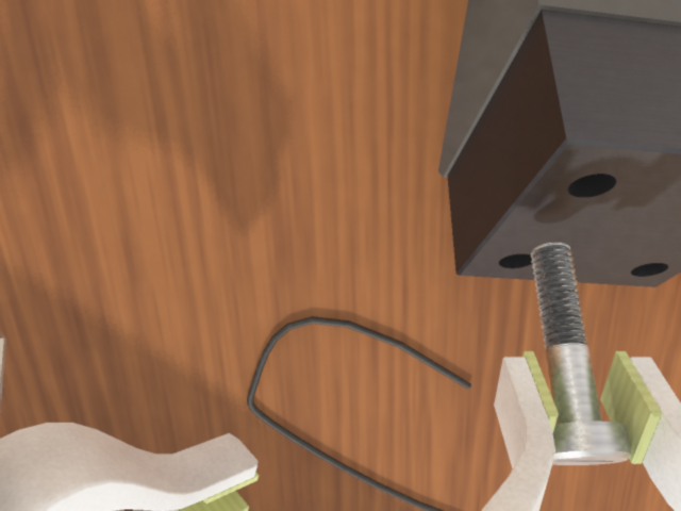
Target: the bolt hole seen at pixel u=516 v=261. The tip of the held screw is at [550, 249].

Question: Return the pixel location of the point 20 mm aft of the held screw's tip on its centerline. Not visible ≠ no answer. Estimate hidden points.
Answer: [566, 344]

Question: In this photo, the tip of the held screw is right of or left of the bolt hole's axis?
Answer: Right

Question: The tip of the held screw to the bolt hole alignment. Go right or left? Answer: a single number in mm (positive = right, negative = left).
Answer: -7.3

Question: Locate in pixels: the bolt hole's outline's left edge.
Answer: [498, 263]

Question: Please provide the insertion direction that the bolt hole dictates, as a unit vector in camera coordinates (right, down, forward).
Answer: [0.00, -0.91, 0.42]

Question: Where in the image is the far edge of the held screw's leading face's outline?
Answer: [551, 257]

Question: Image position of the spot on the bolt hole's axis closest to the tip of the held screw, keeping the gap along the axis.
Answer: [520, 288]

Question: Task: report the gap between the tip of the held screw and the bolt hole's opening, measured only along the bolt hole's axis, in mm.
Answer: 6.9

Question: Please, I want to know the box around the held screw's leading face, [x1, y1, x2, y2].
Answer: [530, 241, 570, 257]

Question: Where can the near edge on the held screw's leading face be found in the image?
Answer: [549, 241]

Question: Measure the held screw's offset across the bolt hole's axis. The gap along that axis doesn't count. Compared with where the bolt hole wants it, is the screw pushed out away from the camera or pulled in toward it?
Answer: Pulled in

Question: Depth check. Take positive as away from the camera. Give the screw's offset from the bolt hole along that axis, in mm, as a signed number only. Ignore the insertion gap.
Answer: -19.6

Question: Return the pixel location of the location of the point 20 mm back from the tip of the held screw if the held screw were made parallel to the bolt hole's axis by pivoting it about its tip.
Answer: [566, 344]

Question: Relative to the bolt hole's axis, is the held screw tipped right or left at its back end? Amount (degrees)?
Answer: 0.0°

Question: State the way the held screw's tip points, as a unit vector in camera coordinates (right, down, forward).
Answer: [0.00, -0.91, 0.42]

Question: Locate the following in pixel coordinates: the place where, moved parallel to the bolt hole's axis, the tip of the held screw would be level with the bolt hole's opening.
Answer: [545, 219]
